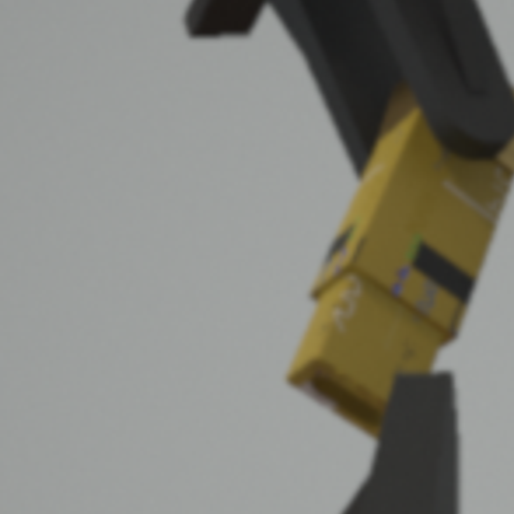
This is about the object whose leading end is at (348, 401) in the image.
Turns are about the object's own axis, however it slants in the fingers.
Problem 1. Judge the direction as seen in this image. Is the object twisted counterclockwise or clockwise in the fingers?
clockwise
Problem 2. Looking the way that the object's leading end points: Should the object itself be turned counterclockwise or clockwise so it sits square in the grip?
clockwise
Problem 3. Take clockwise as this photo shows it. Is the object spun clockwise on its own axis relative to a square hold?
yes
